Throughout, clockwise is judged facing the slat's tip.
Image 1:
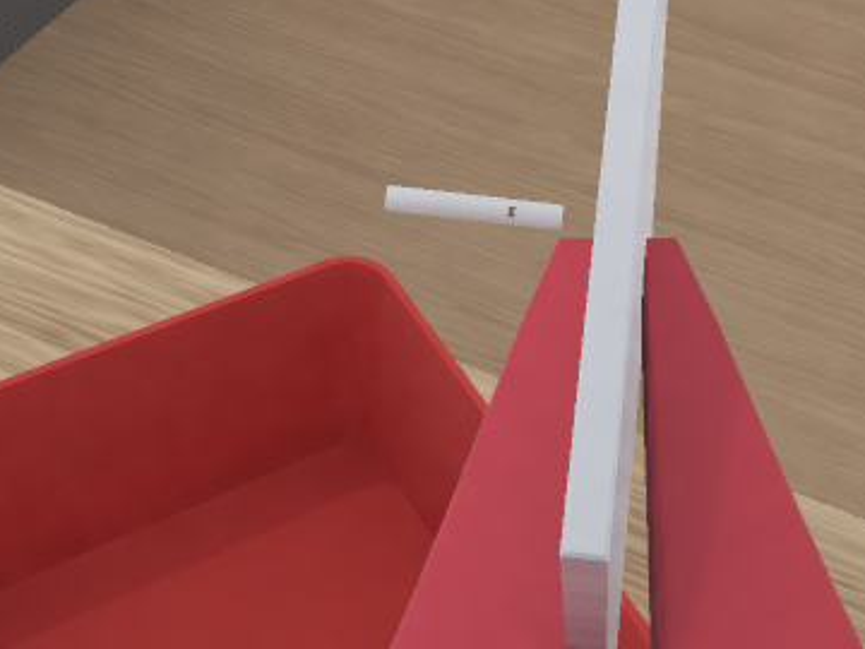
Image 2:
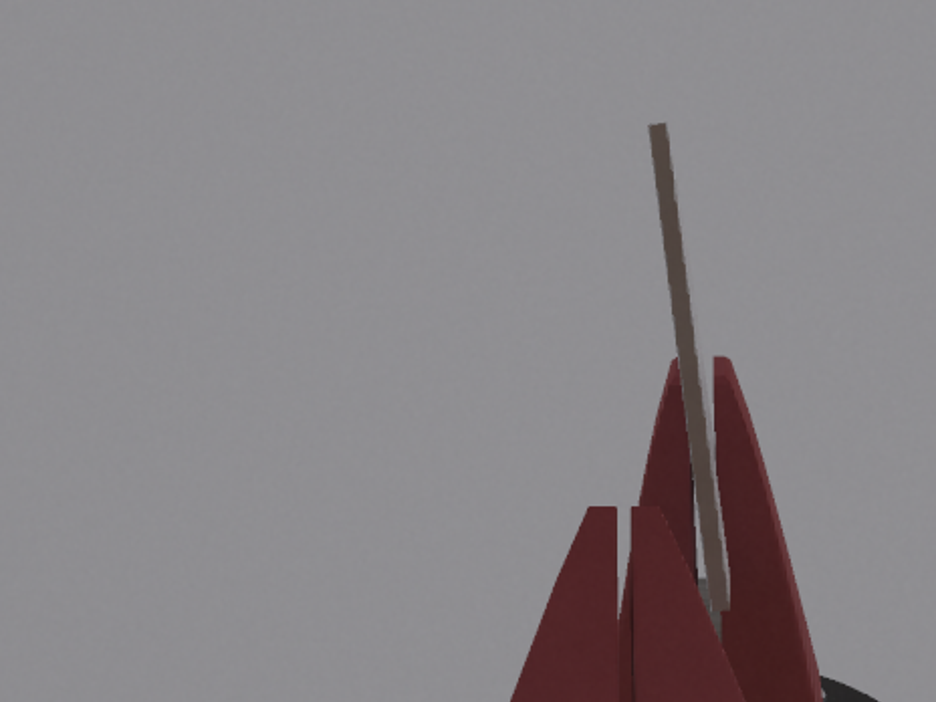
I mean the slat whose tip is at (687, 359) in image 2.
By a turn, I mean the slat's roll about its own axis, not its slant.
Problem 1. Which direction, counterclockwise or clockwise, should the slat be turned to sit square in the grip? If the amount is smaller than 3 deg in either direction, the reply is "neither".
clockwise
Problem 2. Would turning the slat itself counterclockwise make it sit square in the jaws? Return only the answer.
no
